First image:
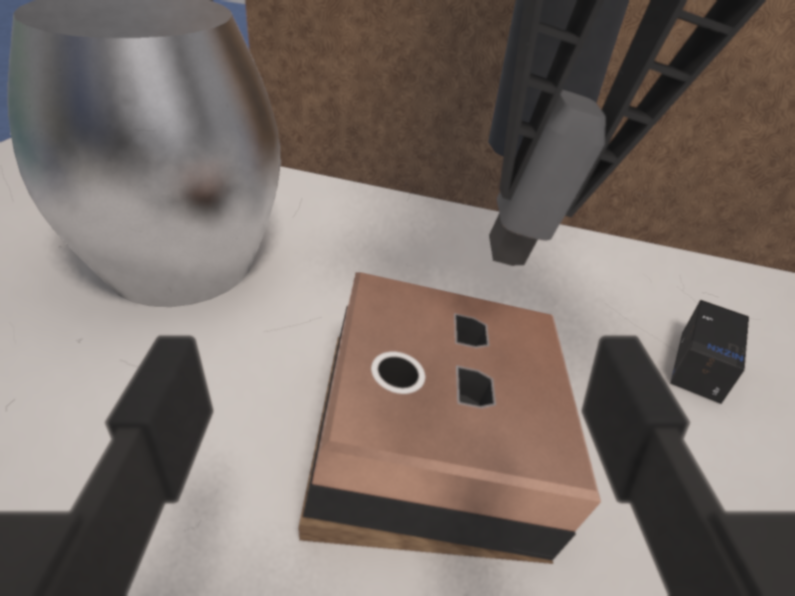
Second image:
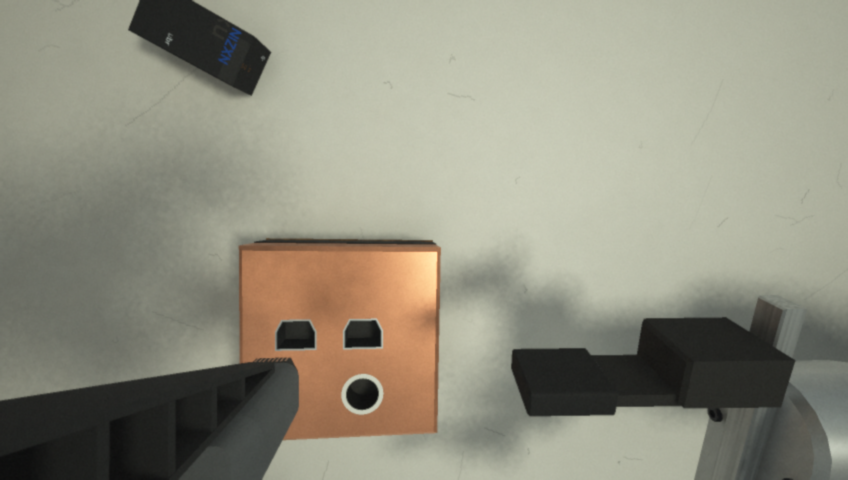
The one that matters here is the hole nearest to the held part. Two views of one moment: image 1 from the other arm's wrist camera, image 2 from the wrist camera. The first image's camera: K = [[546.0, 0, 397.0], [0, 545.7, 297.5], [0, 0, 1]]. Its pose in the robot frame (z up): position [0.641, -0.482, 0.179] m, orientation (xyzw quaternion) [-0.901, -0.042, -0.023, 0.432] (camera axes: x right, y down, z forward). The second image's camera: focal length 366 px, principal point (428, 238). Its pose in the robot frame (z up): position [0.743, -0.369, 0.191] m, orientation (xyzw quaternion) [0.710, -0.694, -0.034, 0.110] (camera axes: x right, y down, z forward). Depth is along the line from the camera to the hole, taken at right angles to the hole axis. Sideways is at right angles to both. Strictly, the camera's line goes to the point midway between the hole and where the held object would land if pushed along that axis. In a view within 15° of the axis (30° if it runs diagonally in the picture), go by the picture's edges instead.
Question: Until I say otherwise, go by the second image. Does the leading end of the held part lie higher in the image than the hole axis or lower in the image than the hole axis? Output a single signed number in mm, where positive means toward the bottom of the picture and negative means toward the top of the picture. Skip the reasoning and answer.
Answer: 0.8

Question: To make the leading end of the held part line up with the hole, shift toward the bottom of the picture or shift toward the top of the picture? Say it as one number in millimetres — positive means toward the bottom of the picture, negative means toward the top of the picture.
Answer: -0.8

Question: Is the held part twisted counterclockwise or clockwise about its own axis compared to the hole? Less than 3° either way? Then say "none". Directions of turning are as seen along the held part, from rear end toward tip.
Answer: none

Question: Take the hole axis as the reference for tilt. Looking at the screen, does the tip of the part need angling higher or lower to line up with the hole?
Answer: Higher

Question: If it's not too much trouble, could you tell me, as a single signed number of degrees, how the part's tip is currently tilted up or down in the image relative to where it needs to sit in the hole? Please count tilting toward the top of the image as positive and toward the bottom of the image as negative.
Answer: -3°
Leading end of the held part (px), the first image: (506, 252)
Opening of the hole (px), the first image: (471, 331)
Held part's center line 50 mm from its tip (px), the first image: (580, 104)
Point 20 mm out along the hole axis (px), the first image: (489, 290)
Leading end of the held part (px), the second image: (273, 375)
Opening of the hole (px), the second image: (295, 335)
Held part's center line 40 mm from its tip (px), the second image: (213, 446)
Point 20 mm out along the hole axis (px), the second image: (281, 352)
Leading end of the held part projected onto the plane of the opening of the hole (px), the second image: (302, 336)
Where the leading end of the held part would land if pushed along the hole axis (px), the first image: (469, 335)
